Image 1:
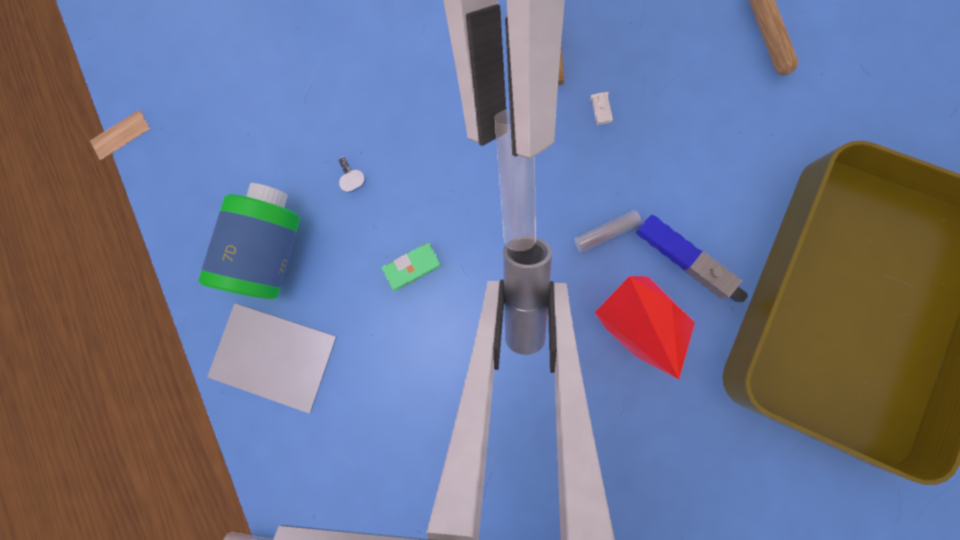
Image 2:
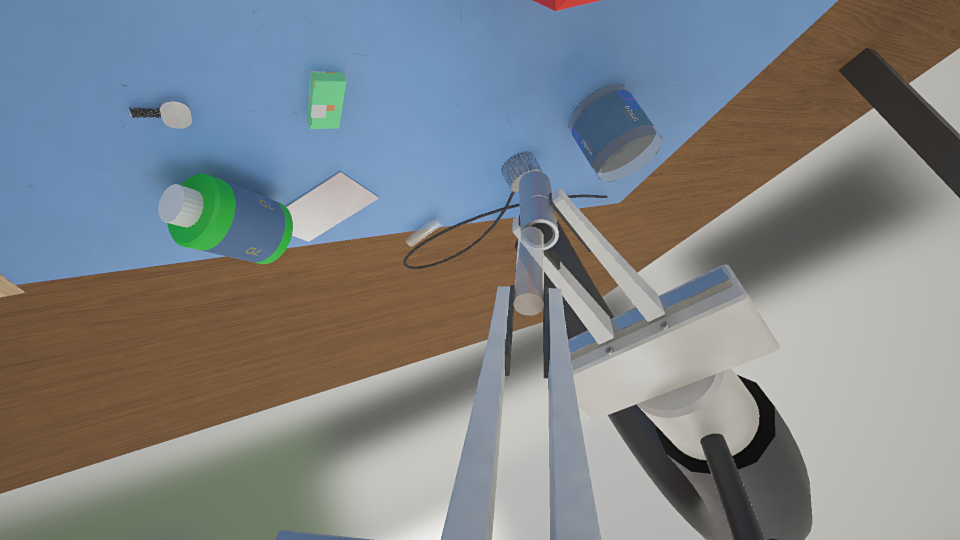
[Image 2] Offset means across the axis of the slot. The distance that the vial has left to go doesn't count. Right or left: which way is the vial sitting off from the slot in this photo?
left
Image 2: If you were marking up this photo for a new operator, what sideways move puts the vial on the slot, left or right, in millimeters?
Right, 4 mm
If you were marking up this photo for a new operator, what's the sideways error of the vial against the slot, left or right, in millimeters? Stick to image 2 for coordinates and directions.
Left, 4 mm
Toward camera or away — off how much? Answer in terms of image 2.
1 mm toward the camera.
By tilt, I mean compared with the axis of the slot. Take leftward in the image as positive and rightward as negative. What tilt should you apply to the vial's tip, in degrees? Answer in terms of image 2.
3°
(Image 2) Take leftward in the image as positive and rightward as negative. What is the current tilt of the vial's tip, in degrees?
-3°
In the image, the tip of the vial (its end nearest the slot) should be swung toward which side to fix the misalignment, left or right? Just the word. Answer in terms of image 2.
left
